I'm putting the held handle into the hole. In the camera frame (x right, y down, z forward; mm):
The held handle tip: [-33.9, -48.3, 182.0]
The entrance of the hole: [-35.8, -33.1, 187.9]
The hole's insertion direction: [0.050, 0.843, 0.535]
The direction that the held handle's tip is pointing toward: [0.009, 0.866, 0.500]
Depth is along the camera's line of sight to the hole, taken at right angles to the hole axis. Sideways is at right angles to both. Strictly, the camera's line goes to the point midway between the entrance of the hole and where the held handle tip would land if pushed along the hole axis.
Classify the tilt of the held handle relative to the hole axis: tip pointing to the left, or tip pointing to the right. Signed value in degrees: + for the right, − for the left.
-3
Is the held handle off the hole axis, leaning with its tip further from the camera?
no
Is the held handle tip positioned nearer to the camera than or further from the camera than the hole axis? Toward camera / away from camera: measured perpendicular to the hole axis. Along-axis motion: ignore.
further
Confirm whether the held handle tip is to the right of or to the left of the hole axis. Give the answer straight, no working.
right
